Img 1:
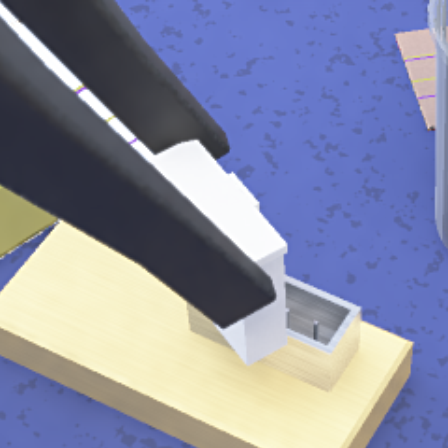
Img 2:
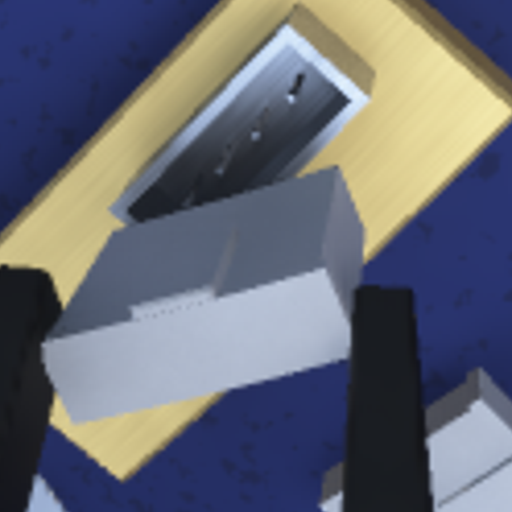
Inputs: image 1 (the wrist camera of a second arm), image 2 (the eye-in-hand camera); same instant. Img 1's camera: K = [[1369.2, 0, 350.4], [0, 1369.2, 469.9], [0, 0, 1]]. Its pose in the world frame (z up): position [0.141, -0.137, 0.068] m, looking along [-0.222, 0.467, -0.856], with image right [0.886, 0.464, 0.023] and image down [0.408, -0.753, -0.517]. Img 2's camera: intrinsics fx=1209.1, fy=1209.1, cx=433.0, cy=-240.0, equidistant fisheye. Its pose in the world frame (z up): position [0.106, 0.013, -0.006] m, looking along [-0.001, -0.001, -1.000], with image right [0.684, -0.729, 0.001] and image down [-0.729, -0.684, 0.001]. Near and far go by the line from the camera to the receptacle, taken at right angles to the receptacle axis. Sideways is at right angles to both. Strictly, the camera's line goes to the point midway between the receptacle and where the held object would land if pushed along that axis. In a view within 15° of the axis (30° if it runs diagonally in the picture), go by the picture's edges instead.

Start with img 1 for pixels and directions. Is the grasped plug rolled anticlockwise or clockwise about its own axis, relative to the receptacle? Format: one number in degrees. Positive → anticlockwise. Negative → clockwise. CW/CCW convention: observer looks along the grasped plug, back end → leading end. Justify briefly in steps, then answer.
Across its leading end, its midline runs from [207, 316] to [246, 295]
Matched to the receptacle, that would run from [215, 322] to [238, 289]
So it's rolled about 27° clockwise
Answer: -27
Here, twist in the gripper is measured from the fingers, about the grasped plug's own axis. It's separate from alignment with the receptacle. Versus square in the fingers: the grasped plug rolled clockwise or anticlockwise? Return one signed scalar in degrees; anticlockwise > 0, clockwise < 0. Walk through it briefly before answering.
Across its leading end, its midline runs from [207, 316] to [246, 295]
Square in the fingers, that would run from [204, 311] to [249, 301]
So it's rolled about 19° anticlockwise
Answer: 19
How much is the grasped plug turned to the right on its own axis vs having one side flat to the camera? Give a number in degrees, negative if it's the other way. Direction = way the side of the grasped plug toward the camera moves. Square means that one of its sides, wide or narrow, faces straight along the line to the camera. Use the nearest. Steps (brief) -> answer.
Across its leading end, its midline runs from [207, 316] to [246, 295]
Square to the camera, that would run from [204, 308] to [250, 304]
So it's rolled about 28° to the right
Answer: 28
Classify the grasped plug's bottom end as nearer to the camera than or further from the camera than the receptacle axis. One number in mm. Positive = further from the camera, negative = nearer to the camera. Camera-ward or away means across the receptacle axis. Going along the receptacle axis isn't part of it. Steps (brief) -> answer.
Img 1: leading end at [227, 306], receptacle at [272, 298]
Img 2: leading end at [237, 231], receptacle at [235, 157]
Let g be the gap along the axis, d the offset away from img 1's camera, and s the offset to the right in img 1
s ≈ -8.4 mm
In img 1 it looks -1.1 mm out along the axis: 0.62 g + 0.78 d + 0.02 s = -1.1
In img 2 it looks 3.9 mm across the axis (right is positive): -0.96 d - 0.27 s = 3.9
Solving: g = 0.6 mm, d = -1.7 mm
Answer: -1.7
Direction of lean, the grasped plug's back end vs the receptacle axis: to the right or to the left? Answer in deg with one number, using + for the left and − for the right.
0
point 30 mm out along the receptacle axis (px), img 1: [268, 185]
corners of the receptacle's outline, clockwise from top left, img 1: [220, 253], [351, 310], [327, 345], [195, 287]
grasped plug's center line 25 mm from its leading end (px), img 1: [218, 215]
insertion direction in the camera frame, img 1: [-0.02, 0.52, 0.86]
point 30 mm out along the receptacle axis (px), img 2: [181, 267]
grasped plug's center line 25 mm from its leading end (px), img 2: [199, 334]
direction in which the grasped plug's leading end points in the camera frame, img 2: [-0.01, -0.01, 1.00]
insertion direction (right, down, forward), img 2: [0.00, 0.00, 1.00]
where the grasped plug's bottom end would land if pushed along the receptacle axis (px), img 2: [238, 229]
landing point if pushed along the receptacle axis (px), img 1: [227, 308]
